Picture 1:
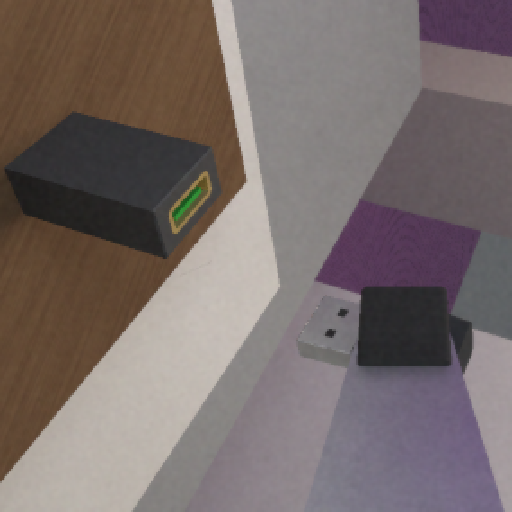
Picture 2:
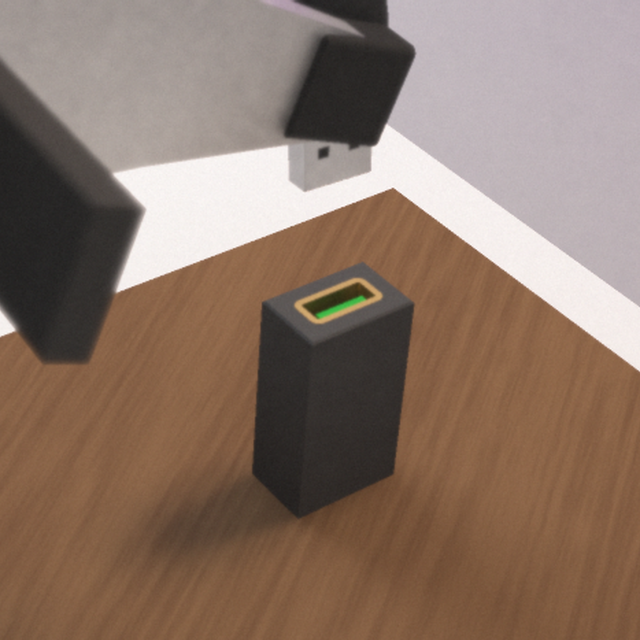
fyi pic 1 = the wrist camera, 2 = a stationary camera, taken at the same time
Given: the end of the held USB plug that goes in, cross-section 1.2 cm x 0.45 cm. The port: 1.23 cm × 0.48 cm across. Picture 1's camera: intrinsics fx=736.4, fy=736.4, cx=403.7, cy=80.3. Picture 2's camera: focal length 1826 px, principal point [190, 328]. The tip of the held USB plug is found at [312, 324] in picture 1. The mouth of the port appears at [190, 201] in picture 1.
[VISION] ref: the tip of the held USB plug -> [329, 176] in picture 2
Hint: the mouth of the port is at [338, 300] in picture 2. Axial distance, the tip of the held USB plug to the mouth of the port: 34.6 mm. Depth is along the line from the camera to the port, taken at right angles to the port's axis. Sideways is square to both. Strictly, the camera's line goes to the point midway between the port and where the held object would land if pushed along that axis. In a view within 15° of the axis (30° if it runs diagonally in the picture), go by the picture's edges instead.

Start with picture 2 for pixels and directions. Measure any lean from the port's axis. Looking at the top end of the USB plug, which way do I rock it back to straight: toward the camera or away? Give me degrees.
Toward the camera, 5°
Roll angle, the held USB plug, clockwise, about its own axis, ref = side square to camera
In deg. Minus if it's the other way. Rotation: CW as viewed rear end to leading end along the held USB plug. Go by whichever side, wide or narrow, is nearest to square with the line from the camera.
-34
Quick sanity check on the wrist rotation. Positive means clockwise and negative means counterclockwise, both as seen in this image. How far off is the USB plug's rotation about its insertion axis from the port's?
4°
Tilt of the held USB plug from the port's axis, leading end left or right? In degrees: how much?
right, 4 degrees
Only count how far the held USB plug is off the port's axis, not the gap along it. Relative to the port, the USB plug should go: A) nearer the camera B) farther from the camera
B
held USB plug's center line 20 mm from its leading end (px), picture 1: [407, 348]
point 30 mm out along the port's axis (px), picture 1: [315, 236]
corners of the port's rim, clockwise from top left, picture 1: [205, 175], [208, 191], [176, 229], [171, 212]
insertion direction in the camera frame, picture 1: [-0.93, -0.19, 0.31]
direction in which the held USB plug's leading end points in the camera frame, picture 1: [-0.93, -0.10, 0.36]
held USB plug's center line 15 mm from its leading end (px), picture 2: [331, 84]
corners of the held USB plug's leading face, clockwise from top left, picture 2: [287, 181], [355, 160], [372, 172], [303, 193]
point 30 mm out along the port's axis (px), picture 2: [352, 147]
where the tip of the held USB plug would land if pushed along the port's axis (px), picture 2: [314, 359]
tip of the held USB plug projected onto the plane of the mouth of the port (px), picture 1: [164, 277]
